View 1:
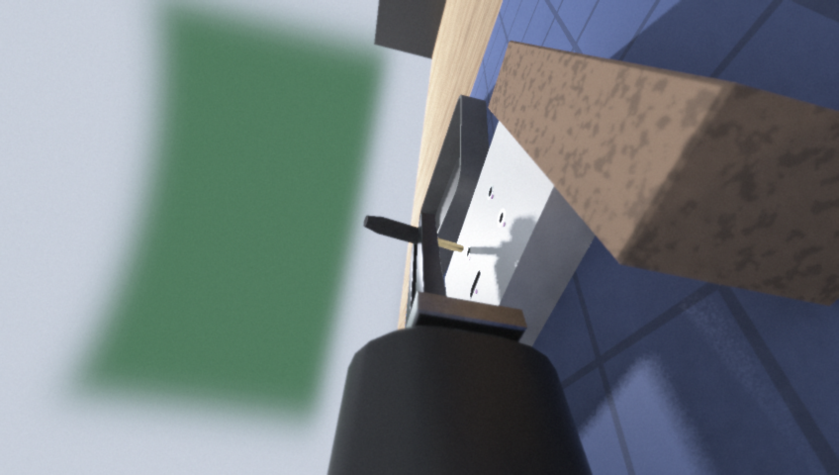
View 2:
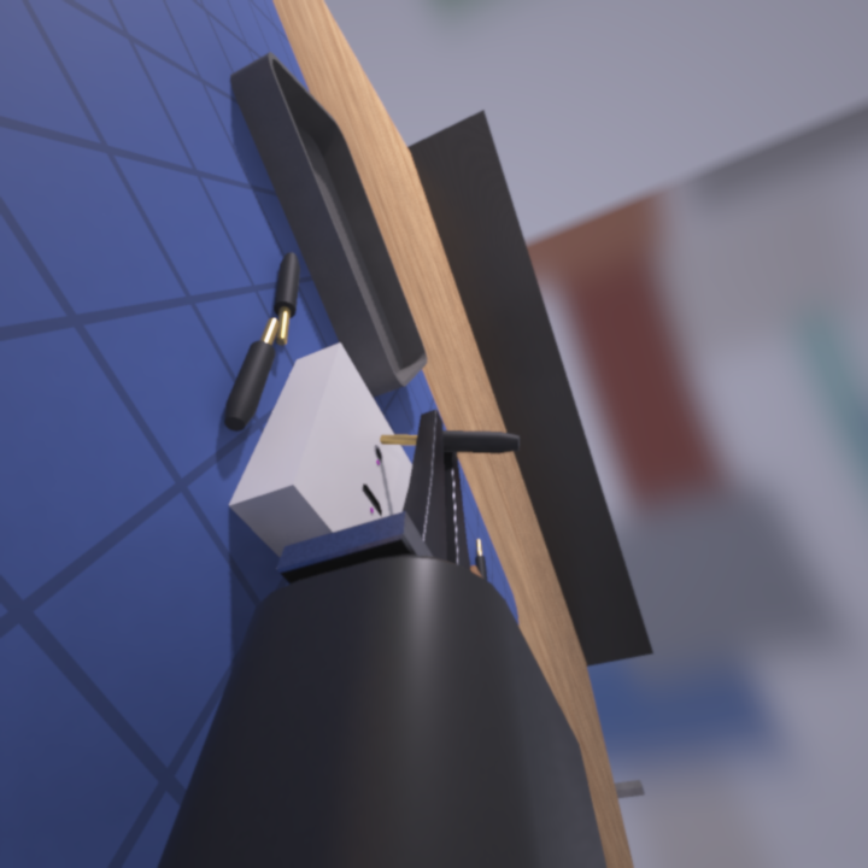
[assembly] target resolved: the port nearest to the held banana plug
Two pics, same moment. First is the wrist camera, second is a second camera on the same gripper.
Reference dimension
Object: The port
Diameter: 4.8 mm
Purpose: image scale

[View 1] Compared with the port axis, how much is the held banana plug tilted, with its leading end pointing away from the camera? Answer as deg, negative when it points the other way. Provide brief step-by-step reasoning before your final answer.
If it were straight, the held banana plug would be seen about 76° from end-on
It's seen about 57° from end-on
Its rear end leans 76 - 57 = 19° towards the camera, so its leading end points away from the camera
Answer: 19

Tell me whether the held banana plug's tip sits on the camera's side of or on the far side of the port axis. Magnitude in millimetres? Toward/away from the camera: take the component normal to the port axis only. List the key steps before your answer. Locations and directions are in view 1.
View 1: leading end at (462, 249), port at (468, 252)
View 2: leading end at (381, 439), port at (378, 453)
Let g be the gap along the axis, d the offset away from view 1's camera, and s the offset downward in view 1
s ≈ -1.0 mm
In view 1 it looks 3.1 mm out along the axis: 0.96 g + 0.26 d = 3.1
In view 2 it looks -5.0 mm across the axis (down is positive): -0.93 d - 0.38 s = -5.0
Solving: g = 1.7 mm, d = 5.8 mm
Answer: Far side, 5.8 mm

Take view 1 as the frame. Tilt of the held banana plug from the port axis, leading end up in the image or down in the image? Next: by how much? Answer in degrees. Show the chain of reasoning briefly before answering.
Leading end at (462, 249)
50 mm back along its center line: (371, 222)
If it were straight, that would be at (364, 230)
The difference has a component of 8.3 px up in the image
At about 2.14 px/mm, that's 8.3 / 2.14 = 3.9 mm
Its rear end leans asin(3.9 / 50) = 4° that way, so its leading end points down in the image
Answer: Down, 4 degrees
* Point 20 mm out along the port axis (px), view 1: (428, 244)
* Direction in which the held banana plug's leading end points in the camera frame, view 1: [0.87, 0.26, 0.43]
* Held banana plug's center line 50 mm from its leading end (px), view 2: (511, 443)
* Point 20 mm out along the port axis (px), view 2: (426, 437)
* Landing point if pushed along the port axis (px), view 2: (377, 440)
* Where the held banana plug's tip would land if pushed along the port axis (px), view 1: (465, 249)

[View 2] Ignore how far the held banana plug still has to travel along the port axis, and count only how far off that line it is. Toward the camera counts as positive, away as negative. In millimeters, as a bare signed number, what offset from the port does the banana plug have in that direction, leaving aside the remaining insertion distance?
-3.2

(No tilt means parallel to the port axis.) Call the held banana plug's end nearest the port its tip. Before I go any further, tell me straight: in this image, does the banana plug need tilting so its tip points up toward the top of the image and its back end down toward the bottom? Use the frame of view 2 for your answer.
No

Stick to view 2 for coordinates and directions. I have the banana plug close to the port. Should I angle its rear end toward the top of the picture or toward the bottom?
Top
